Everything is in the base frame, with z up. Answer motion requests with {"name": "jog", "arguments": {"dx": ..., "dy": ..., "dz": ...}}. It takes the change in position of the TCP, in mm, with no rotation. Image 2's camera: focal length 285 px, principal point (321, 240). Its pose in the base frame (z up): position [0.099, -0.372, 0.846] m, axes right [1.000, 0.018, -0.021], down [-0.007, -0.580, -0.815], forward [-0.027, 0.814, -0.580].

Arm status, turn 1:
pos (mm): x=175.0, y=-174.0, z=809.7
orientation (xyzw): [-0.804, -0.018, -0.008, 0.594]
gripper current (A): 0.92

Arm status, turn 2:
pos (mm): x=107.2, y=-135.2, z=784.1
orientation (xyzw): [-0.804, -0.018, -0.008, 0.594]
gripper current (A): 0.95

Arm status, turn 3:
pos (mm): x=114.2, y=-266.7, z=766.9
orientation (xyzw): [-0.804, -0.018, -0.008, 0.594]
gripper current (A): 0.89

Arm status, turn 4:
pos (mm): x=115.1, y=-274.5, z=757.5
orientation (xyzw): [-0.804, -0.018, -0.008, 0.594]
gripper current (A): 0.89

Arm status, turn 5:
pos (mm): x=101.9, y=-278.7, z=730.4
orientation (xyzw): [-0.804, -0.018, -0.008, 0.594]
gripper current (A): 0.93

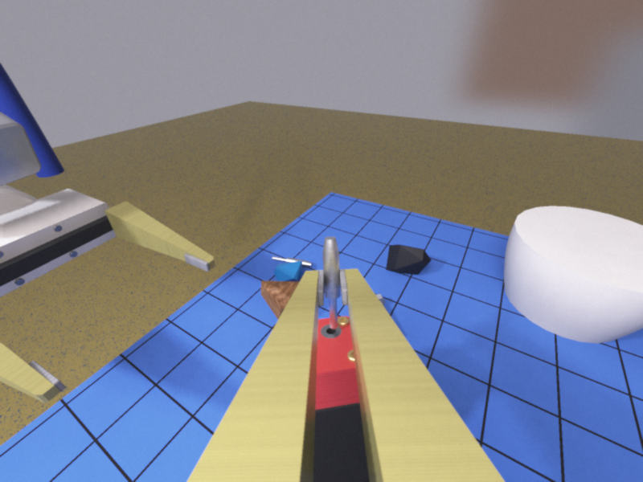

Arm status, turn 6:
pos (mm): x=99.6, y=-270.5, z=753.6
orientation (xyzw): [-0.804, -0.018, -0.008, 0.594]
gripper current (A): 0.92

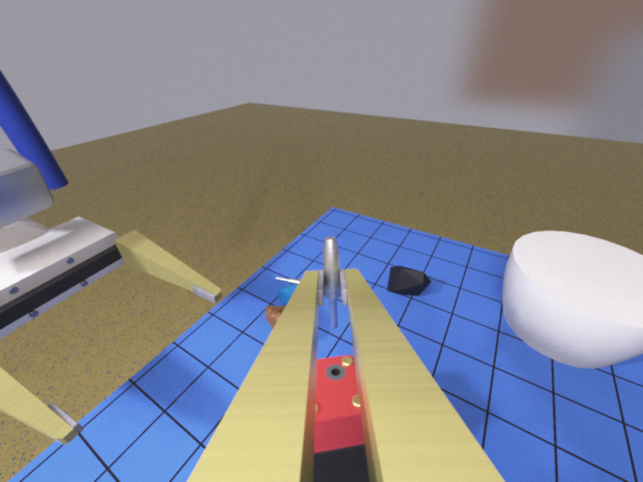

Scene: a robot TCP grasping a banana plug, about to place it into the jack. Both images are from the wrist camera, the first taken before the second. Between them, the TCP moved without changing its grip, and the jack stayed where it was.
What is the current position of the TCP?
x=99.6, y=-270.5, z=753.6
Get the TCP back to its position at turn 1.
{"name": "jog", "arguments": {"dx": 75.4, "dy": 96.5, "dz": 56.1}}
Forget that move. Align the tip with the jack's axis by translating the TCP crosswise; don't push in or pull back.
{"name": "jog", "arguments": {"dx": -0.1, "dy": -3.2, "dz": 0.7}}
